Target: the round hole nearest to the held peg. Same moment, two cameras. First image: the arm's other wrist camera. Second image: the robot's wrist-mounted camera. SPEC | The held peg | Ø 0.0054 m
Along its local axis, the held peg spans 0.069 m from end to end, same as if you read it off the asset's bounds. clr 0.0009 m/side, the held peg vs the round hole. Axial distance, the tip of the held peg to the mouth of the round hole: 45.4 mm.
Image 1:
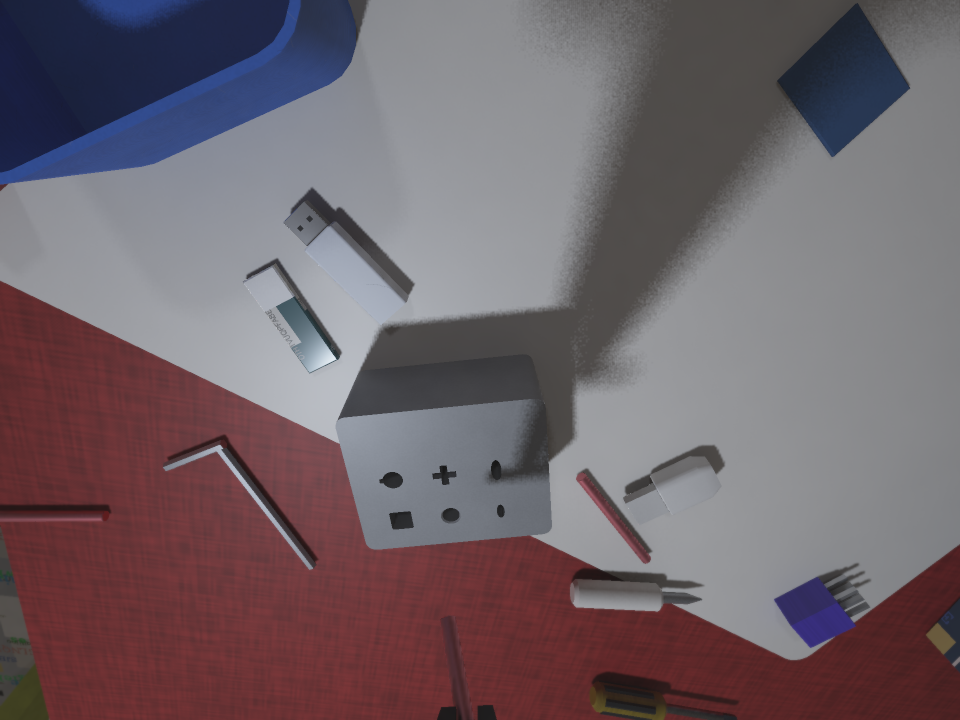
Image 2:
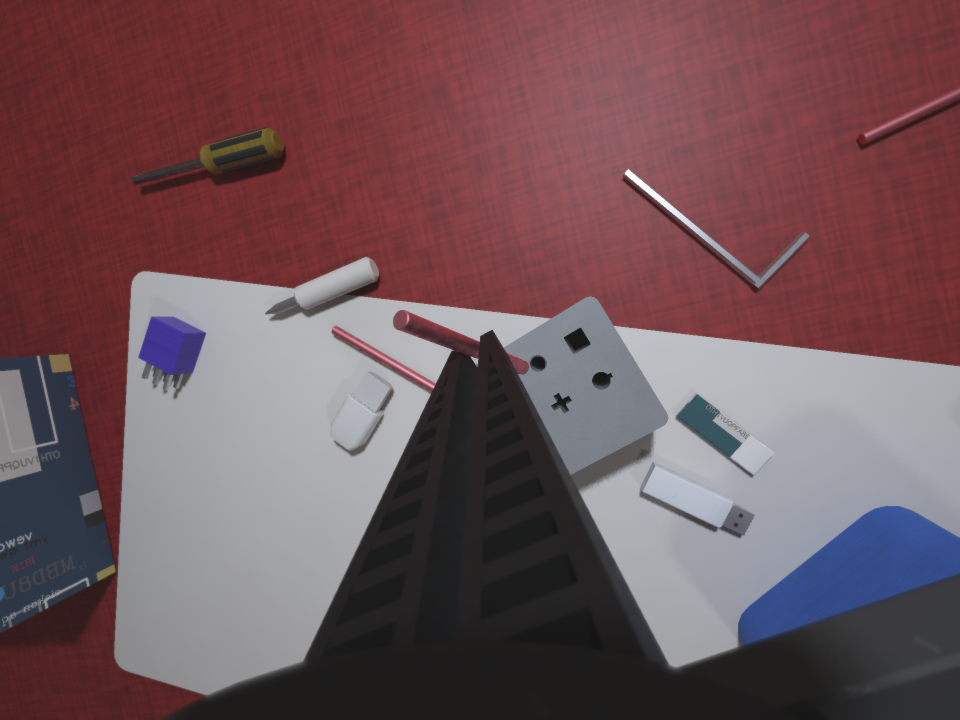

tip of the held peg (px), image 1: (447, 618)
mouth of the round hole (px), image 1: (451, 515)
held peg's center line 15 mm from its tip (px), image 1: (456, 668)
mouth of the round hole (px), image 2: (537, 364)
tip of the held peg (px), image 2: (522, 367)
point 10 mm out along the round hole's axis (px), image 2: (535, 366)
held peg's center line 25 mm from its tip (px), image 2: (488, 354)
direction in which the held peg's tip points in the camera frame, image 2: [0.53, 0.19, 0.83]
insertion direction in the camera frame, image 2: [0.21, -0.07, 0.98]
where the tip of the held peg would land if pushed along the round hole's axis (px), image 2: (534, 358)
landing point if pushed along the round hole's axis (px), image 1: (451, 520)
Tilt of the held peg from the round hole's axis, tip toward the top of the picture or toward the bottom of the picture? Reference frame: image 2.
down
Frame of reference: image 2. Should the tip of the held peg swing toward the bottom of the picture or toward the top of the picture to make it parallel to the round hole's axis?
up
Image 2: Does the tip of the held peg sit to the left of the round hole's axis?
yes
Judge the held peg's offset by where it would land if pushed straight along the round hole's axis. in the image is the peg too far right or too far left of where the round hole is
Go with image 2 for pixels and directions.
too far left
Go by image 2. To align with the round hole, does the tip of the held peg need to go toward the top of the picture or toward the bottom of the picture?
down
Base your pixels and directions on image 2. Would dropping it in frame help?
Yes
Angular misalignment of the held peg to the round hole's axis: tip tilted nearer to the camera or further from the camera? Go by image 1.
nearer
